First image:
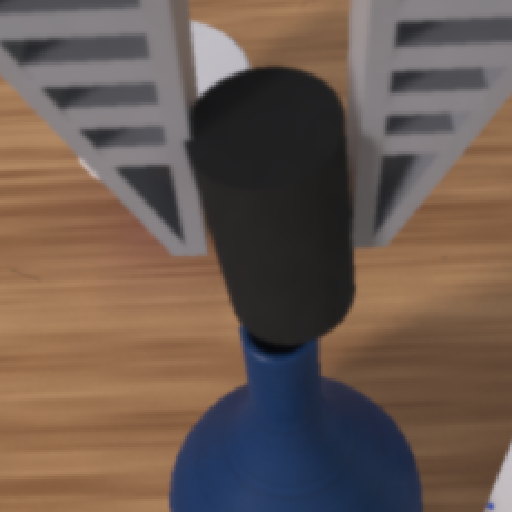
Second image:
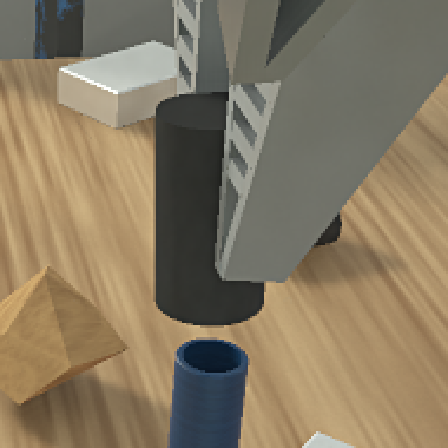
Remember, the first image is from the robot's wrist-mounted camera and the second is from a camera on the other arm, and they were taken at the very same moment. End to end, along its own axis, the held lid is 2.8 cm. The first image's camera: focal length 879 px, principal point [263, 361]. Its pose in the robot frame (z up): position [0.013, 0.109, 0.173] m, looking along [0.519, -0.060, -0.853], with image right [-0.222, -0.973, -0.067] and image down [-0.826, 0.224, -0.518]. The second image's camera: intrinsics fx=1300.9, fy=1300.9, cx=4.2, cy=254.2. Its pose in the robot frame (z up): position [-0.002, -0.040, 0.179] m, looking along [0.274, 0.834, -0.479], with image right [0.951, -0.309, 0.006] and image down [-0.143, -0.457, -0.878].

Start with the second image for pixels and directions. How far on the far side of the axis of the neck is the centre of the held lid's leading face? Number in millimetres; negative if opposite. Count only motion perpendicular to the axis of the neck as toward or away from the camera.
-3
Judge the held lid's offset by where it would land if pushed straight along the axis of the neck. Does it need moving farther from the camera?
Yes.
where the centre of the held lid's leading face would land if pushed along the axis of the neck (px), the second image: [202, 365]
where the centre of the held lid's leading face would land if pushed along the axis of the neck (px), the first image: [295, 338]
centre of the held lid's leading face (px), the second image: [208, 301]
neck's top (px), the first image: [279, 327]
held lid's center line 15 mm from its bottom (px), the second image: [211, 201]
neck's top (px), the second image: [212, 356]
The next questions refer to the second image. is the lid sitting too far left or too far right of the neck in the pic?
too far left
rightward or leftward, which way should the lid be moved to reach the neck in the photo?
rightward
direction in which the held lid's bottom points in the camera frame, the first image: [0.12, 0.47, 0.87]
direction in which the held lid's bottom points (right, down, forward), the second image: [0.05, 0.90, 0.43]
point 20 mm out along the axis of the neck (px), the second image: [224, 232]
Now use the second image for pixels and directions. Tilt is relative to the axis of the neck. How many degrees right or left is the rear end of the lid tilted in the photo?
3.6° left.
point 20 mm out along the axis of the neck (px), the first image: [269, 228]
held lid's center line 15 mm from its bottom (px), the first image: [278, 212]
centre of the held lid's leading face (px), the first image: [292, 291]
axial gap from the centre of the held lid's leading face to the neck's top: 10 mm
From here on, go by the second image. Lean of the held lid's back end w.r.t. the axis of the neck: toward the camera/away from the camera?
away
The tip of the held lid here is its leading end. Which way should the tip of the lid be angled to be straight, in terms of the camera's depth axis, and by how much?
Away from the camera, 2.5°
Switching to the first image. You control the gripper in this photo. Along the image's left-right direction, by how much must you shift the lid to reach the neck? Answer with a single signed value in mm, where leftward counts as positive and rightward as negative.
+2 mm
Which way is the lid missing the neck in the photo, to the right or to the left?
It's missing it to the right.
